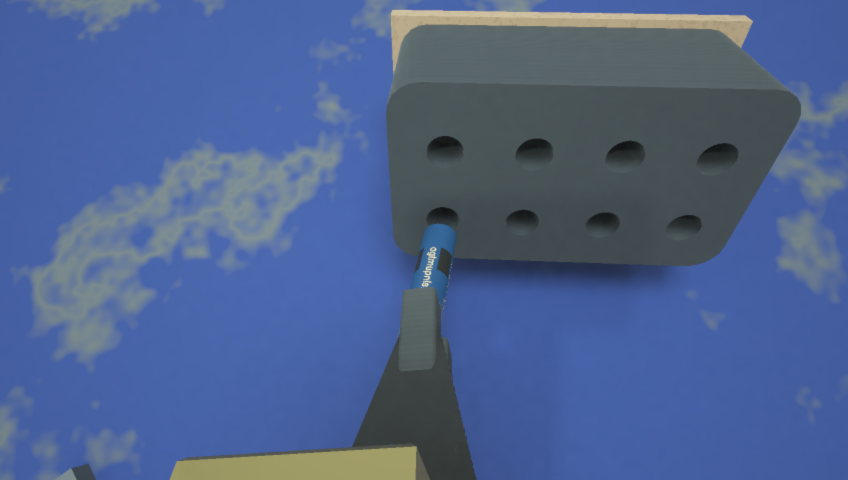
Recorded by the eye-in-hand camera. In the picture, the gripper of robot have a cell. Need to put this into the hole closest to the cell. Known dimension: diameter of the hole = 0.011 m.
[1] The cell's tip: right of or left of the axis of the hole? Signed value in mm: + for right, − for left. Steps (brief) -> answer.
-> Tip at [440, 235], hole at [442, 220]
Gap along the axis ≈ 7.9 mm
Pushed straight in, it lands at [441, 219]
Its miss has a component of 1.7 px left
Scale that way ≈ 3.04 px/mm
Offset = 1.7 / 3.04 = 0.6 mm
Answer: -0.6
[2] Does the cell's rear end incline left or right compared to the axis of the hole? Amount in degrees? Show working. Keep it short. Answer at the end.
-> Tip at [440, 235]
20 mm back along its center line: [430, 282]
If it were straight, that would be at [438, 282]
The difference has a component of 8.6 px left
At about 3.49 px/mm, that's 8.6 / 3.49 = 2.5 mm
Its rear end leans asin(2.5 / 20) = 7° that way, so its tip points right
Answer: 7° left
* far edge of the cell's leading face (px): [440, 246]
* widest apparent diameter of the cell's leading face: 32 px
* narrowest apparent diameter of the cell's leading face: 23 px
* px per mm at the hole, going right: 3.0
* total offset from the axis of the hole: 0.7 mm
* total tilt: 7°
